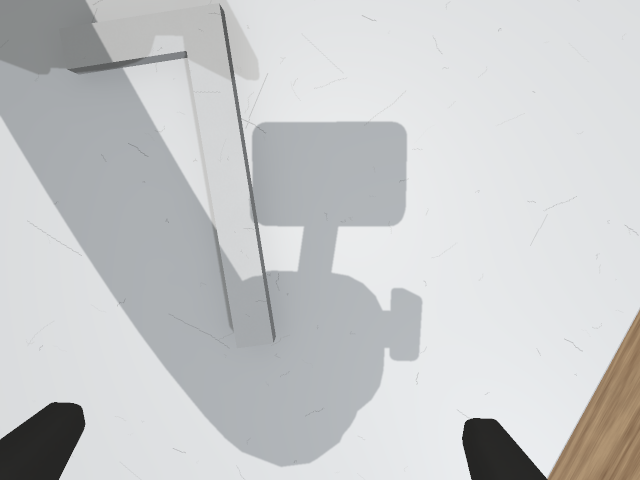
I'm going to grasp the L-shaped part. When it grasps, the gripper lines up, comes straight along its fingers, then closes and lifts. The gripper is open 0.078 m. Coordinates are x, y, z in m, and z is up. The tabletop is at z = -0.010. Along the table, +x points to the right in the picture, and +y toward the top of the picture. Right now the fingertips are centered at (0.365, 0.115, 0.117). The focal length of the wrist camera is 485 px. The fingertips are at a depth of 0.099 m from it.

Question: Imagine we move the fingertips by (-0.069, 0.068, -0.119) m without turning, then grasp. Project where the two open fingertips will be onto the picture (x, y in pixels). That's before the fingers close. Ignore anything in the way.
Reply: (56, 135) and (234, 140)

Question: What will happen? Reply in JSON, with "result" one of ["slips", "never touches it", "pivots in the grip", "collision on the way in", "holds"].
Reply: {"result": "collision on the way in"}
